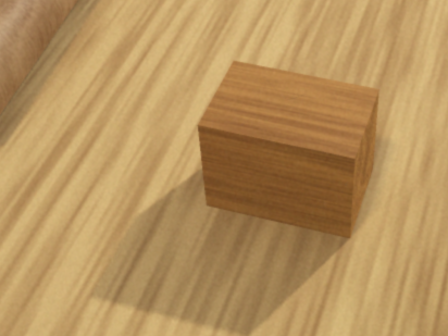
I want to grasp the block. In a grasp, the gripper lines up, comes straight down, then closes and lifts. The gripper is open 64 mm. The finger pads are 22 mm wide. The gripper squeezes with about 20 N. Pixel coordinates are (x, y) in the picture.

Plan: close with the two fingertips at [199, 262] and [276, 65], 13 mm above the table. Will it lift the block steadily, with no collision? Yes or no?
Yes
